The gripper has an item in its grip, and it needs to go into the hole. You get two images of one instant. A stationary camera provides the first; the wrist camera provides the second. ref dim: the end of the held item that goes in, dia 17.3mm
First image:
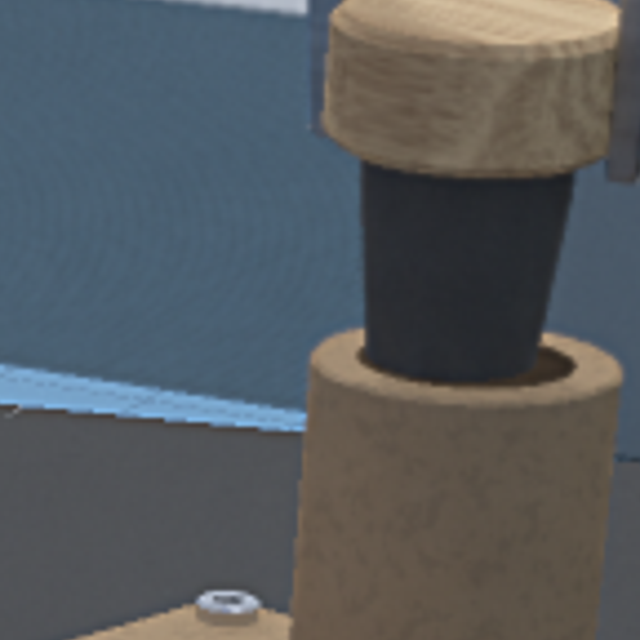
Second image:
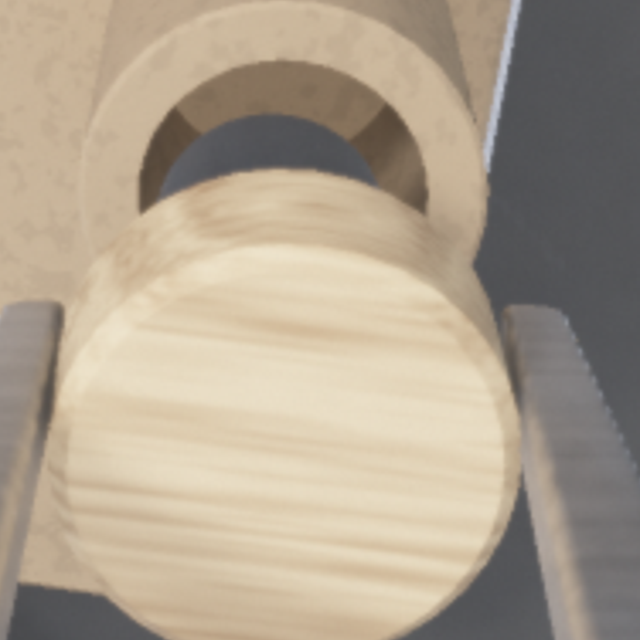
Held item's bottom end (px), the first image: (451, 356)
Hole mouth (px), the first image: (466, 360)
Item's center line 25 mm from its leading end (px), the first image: (478, 58)
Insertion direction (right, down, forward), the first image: [0.00, 0.91, 0.41]
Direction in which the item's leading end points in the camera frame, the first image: [0.00, 0.89, 0.45]
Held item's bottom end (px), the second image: (269, 217)
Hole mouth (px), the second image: (282, 197)
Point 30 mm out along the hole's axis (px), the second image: (287, 437)
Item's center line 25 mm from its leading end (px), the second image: (283, 429)
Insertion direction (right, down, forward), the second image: [0.01, -0.21, 0.98]
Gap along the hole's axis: 0.0 cm
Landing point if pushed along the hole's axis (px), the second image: (269, 214)
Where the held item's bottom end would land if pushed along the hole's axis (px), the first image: (450, 361)
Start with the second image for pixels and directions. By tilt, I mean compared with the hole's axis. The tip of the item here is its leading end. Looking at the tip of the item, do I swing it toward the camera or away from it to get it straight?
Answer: Away
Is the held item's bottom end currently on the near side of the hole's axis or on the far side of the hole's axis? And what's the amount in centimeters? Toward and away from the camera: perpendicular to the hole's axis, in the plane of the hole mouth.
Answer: Far side, 0.1 cm
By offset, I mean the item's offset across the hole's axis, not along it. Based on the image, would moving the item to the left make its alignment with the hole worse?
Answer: Yes
